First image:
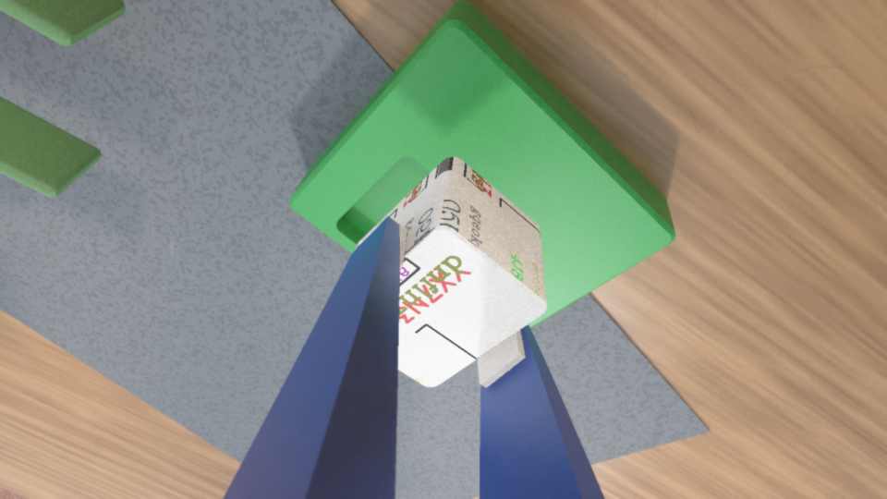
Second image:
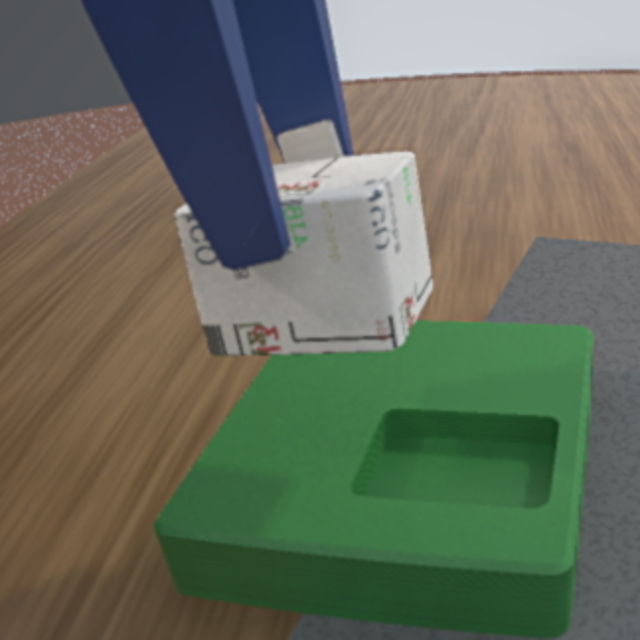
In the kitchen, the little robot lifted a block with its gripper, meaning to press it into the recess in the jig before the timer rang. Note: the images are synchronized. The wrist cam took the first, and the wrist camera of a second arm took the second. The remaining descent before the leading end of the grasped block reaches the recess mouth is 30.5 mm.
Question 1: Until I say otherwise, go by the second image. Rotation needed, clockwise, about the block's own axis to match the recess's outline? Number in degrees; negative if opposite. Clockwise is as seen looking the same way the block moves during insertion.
0
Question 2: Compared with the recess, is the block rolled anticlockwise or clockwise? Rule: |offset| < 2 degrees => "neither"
neither
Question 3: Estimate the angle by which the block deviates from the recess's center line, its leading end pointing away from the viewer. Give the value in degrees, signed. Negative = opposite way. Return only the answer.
-3
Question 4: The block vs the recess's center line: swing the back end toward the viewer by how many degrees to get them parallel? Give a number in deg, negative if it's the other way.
3
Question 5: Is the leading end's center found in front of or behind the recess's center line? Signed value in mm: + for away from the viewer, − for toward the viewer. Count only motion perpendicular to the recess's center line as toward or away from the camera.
8.6
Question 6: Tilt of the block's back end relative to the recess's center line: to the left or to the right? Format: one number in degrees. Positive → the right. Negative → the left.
-3
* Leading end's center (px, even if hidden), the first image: (446, 238)
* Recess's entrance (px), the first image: (406, 222)
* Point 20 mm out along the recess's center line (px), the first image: (392, 261)
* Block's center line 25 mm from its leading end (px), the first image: (437, 304)
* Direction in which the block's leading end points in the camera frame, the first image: [0.08, -0.60, 0.79]
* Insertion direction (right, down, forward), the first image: [0.16, -0.62, 0.77]
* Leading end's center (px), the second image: (324, 319)
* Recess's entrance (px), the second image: (459, 454)
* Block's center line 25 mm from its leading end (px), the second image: (301, 200)
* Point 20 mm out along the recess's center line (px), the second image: (453, 372)
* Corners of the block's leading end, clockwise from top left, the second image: (266, 294), (433, 285), (397, 351), (208, 356)
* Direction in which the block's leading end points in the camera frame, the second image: [0.12, 0.88, 0.46]
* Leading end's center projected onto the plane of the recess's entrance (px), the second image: (343, 444)
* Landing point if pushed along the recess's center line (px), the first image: (461, 177)
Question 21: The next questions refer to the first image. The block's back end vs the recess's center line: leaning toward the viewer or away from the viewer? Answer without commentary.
Toward
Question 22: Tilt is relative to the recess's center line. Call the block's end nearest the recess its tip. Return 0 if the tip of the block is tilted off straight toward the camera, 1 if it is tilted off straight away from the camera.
1
